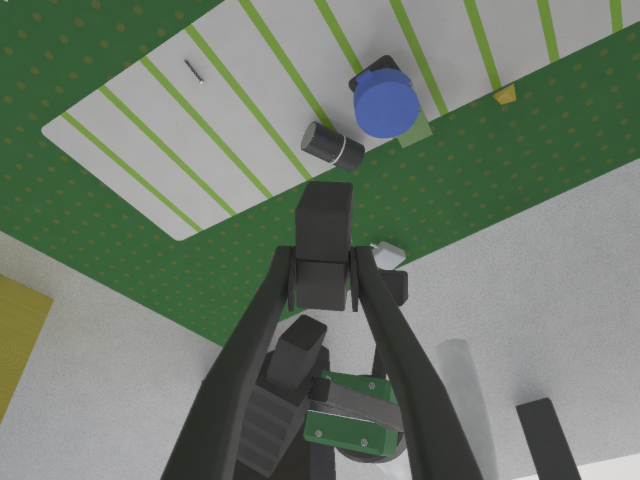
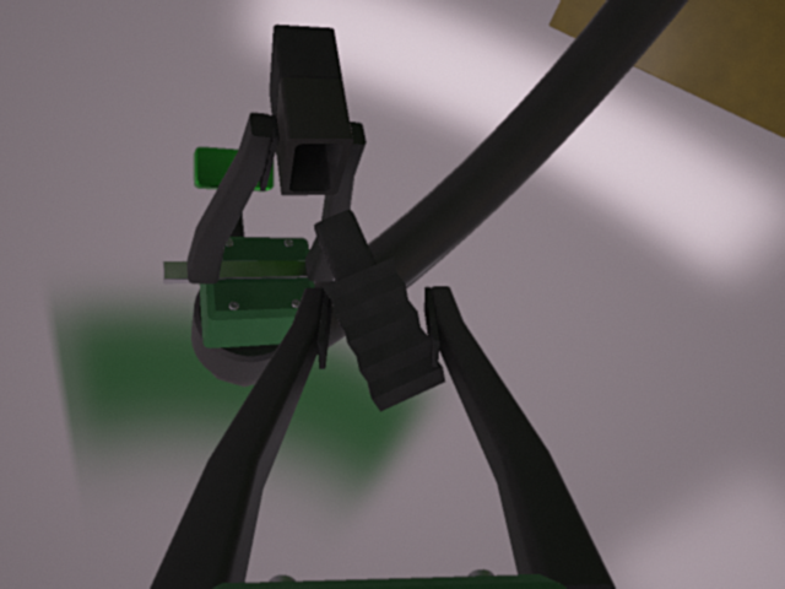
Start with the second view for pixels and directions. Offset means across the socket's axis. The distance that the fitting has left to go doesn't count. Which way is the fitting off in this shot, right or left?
It's off to the right.
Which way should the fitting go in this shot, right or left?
It should go left.
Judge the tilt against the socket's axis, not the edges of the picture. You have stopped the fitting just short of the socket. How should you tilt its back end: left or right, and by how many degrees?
Left, 15°
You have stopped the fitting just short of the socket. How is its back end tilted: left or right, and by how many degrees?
Right, 15°
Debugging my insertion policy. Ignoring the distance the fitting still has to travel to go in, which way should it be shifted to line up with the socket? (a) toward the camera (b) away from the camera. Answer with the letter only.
a
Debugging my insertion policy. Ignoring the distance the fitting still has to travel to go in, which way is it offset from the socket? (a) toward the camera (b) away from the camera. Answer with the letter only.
b
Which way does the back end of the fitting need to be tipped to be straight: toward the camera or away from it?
The back end needs to be tipped toward the camera.
